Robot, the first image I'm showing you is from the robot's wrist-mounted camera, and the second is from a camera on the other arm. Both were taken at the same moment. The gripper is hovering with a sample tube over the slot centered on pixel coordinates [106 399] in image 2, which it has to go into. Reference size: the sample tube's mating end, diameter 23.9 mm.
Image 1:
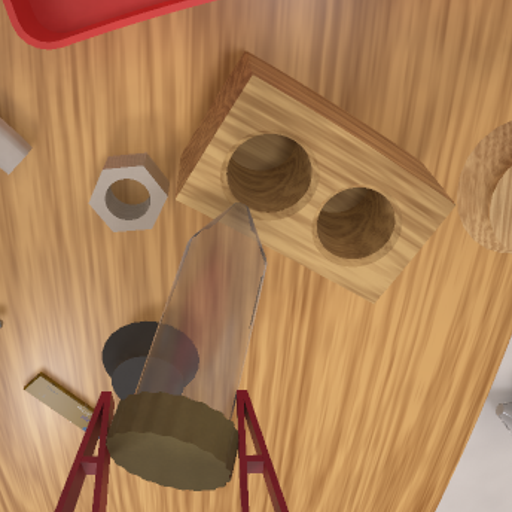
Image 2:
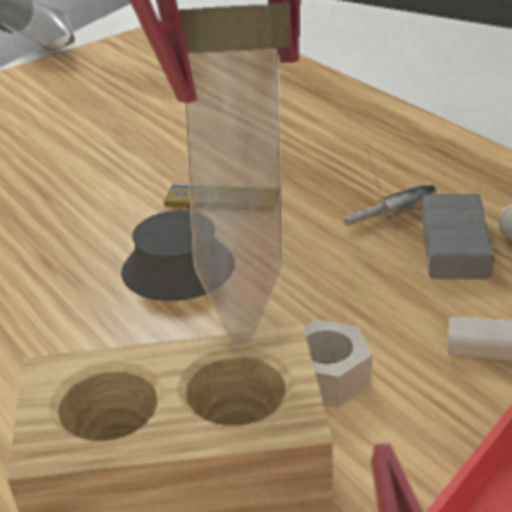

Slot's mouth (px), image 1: (357, 227)
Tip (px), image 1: (239, 209)
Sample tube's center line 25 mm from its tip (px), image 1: (223, 267)
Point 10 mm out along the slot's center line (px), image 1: (364, 241)
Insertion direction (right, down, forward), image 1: [-0.01, -0.59, 0.81]
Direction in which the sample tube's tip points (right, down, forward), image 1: [0.21, -0.77, 0.60]
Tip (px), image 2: (241, 340)
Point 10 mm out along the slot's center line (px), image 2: (100, 371)
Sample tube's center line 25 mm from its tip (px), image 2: (237, 251)
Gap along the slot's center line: 4 mm
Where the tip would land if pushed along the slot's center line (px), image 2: (242, 352)
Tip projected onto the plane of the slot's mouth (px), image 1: (239, 203)
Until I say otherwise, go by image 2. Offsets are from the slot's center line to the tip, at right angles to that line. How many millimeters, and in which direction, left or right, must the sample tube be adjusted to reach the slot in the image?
38 mm, left
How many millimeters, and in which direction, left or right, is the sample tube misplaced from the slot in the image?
38 mm, right
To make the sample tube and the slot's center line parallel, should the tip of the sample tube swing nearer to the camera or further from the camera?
Further
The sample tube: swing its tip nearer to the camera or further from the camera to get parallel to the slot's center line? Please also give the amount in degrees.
20 degrees further
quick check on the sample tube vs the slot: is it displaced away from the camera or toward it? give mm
away from the camera, 11 mm
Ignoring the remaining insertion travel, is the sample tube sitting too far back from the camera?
Yes.
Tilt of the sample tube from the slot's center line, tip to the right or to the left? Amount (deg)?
4 degrees left
